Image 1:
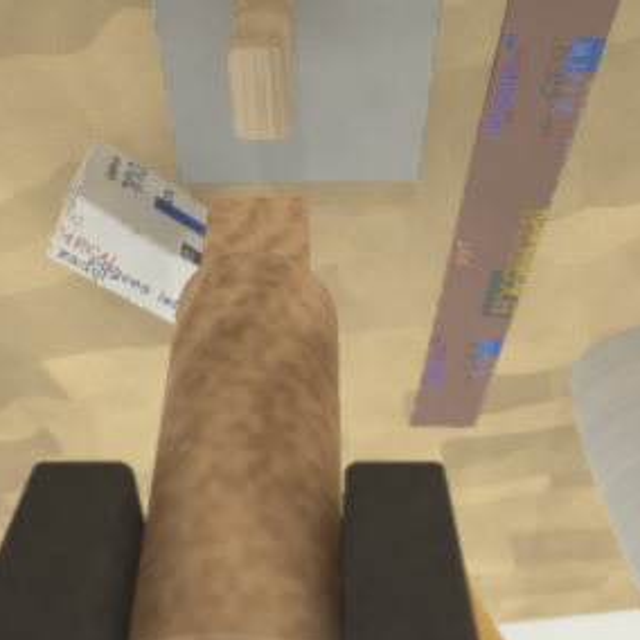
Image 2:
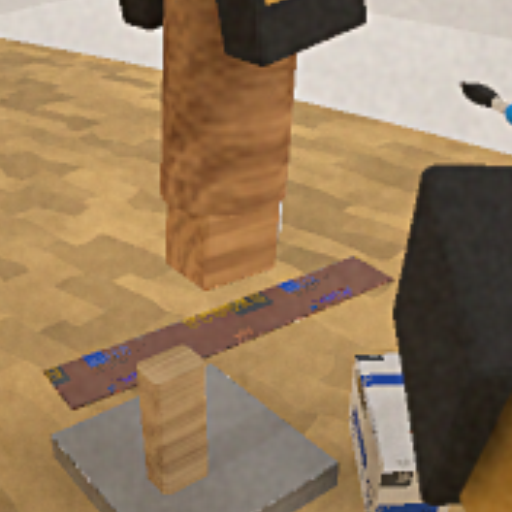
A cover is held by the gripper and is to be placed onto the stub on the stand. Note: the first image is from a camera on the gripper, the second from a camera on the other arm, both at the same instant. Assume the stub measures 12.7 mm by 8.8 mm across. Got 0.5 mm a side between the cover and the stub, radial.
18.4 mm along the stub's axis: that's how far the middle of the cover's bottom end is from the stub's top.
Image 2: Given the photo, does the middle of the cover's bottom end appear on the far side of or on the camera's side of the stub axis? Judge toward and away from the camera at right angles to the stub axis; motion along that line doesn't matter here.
Far side
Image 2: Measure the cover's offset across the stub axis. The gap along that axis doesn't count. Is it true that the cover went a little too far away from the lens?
Yes
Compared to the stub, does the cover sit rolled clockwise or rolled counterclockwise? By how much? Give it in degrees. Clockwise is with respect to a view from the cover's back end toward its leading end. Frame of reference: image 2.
Clockwise, 1°
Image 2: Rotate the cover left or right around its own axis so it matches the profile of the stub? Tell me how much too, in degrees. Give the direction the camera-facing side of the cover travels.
Right, 1°
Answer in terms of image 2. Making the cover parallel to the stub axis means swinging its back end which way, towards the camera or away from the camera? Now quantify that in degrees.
Towards, 2°
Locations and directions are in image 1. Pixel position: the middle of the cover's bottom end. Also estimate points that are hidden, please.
[262, 250]
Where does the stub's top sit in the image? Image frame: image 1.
[260, 96]
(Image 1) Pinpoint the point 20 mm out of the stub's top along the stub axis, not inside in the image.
[255, 169]
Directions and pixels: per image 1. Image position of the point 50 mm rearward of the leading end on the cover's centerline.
[244, 543]
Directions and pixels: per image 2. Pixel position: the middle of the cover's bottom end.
[220, 265]
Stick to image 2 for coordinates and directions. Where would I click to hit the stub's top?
[170, 364]
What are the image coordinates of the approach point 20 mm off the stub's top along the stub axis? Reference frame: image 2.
[165, 279]
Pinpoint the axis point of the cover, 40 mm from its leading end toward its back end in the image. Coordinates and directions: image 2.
[229, 69]
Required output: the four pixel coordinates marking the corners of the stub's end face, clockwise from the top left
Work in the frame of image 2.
[132, 364], [183, 343], [208, 362], [156, 386]
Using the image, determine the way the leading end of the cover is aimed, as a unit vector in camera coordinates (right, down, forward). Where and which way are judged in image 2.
[-0.05, 0.90, 0.44]
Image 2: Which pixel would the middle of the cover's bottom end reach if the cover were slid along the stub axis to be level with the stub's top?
[221, 341]
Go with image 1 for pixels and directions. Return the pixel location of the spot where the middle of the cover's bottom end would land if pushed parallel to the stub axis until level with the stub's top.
[266, 182]
